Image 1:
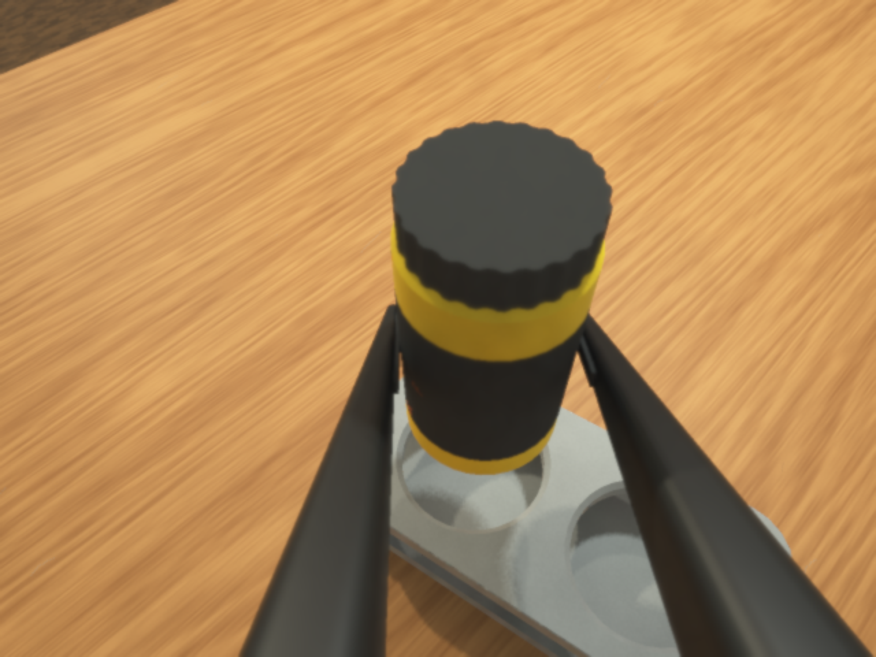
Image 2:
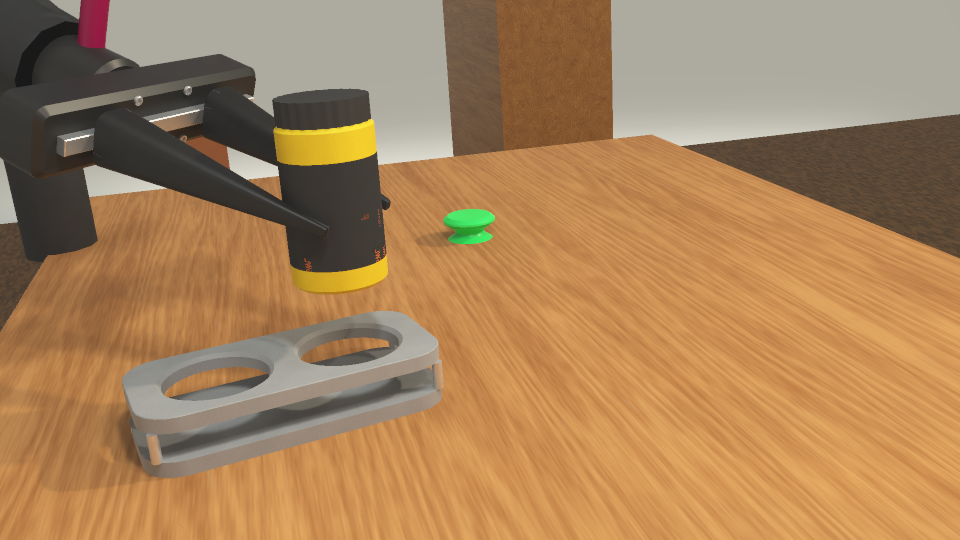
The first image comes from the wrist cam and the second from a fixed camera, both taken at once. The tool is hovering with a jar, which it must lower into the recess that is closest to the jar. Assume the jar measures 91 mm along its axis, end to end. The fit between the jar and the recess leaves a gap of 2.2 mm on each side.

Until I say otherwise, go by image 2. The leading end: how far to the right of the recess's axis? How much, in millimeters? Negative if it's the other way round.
0

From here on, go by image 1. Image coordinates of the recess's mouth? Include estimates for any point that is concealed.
(473, 457)

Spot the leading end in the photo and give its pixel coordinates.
(481, 407)

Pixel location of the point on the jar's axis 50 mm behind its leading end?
(490, 310)

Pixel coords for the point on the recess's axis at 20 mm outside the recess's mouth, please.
(475, 431)

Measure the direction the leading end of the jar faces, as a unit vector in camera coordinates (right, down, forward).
[0.01, 0.59, 0.81]

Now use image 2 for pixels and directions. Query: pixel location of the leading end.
(340, 279)

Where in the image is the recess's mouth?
(348, 343)

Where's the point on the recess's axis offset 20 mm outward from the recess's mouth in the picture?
(344, 306)

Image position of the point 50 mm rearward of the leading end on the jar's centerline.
(330, 180)

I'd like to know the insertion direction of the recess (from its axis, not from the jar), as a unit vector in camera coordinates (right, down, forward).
[0.06, 0.95, 0.32]

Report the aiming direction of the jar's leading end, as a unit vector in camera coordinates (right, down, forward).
[0.06, 0.95, 0.31]

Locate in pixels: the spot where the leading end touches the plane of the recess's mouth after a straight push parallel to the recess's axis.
(348, 344)

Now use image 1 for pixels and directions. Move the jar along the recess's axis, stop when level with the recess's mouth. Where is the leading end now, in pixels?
(476, 455)

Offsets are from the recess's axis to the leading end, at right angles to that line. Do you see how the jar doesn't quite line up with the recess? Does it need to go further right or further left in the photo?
It needs to go further left.

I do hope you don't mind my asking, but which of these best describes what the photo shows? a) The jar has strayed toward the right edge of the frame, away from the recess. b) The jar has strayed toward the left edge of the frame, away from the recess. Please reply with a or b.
a
